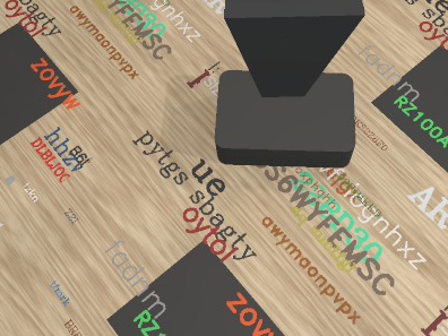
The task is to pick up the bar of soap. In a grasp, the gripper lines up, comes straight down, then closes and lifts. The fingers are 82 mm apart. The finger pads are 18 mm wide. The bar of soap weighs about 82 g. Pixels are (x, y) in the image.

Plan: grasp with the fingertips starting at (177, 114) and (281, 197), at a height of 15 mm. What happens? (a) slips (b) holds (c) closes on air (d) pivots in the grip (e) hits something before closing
a
